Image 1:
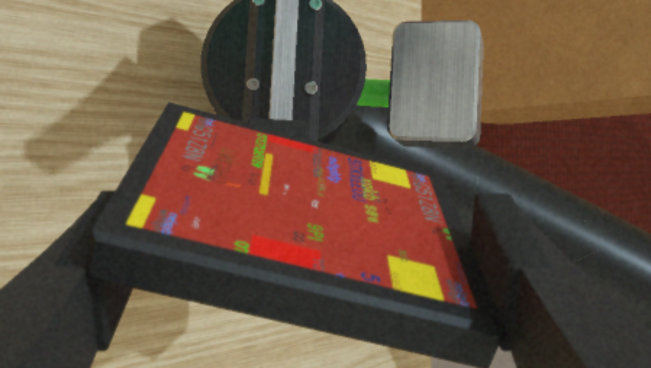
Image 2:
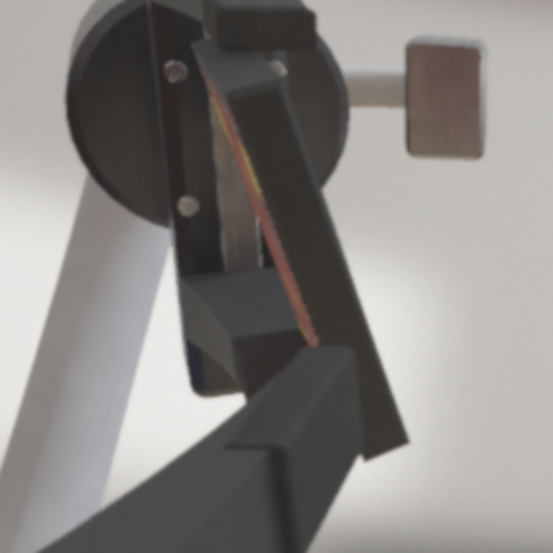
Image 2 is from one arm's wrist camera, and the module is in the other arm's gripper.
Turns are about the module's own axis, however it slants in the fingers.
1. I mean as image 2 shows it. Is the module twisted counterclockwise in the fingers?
Yes

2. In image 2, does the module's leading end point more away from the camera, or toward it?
Toward
